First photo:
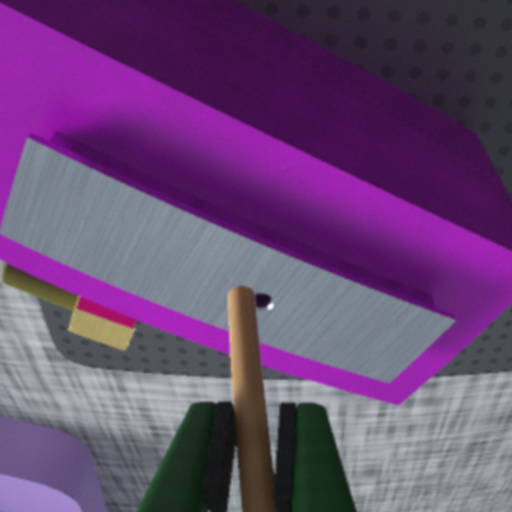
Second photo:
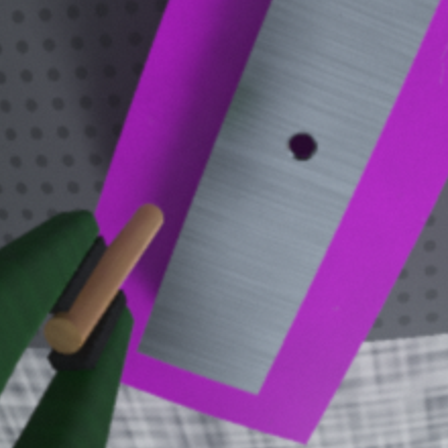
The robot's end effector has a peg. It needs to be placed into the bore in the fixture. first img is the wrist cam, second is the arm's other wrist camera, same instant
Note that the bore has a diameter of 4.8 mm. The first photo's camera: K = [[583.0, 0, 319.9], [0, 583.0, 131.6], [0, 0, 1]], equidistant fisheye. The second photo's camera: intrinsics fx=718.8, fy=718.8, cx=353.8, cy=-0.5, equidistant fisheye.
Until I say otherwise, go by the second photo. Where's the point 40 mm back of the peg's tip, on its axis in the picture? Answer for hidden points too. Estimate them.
(63, 334)
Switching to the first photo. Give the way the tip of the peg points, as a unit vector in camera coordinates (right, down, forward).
[-0.15, -0.48, 0.86]
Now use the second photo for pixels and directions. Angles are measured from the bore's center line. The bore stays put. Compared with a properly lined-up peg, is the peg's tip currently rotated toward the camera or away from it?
The tip is rotated 5° away from the camera.
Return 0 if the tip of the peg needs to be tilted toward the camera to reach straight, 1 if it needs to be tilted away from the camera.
0
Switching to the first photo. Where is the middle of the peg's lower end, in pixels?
(241, 295)
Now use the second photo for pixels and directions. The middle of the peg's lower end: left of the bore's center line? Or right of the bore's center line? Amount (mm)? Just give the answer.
left, 21 mm
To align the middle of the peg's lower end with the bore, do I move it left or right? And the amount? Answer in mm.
right, 21 mm
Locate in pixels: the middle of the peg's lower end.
(149, 216)
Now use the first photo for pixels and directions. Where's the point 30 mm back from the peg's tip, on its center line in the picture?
(254, 456)
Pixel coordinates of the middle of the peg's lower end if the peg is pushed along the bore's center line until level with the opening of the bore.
(247, 214)
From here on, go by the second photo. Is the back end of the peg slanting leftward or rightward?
It slants leftward.
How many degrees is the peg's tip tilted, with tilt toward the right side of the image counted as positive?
3°
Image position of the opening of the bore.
(301, 146)
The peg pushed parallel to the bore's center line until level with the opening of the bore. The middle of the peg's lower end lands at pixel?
(174, 168)
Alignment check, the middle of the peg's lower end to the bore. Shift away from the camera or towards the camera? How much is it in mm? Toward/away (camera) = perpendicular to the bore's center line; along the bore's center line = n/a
towards, 12 mm
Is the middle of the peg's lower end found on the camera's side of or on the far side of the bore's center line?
far side
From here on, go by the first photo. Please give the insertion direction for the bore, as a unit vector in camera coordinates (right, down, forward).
[-0.05, -0.50, 0.87]
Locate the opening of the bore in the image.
(260, 302)
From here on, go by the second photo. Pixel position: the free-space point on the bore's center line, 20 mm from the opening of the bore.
(299, 189)
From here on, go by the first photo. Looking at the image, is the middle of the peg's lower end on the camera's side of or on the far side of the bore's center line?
camera's side
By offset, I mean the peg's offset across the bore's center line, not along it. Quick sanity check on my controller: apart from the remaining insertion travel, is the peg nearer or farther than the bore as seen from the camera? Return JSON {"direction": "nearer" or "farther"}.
{"direction": "nearer"}
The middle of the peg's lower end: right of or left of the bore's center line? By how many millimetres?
left, 4 mm
